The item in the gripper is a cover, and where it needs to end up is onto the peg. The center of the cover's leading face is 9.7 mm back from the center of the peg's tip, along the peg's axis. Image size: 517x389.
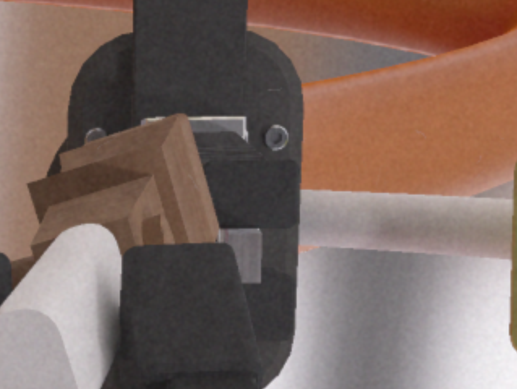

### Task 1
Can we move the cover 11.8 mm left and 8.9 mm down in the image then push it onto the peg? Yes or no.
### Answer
No. That move goes the wrong way. Swing the cover's rear end 3 degrees right and 9 degrees up in the image, pivoting on its leading end. Roll it 17 degrees clockwise, as seen from its rear end. Shift the cover 11.8 mm right and 8.9 mm down in the image. Then slide it straight on.

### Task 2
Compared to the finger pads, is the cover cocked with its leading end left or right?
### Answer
Right

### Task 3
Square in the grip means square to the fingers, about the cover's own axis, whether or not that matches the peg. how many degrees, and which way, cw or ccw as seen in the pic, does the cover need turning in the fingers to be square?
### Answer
17° cw

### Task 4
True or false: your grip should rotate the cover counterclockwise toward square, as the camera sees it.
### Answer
False
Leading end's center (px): [150, 188]
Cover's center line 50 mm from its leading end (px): [93, 281]
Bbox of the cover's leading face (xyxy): [79, 110, 221, 263]
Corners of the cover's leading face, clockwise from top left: [79, 144], [186, 110], [221, 233], [116, 263]
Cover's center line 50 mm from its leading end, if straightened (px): [128, 198]
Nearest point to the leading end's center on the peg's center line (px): [246, 263]
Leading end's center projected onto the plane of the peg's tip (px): [153, 187]
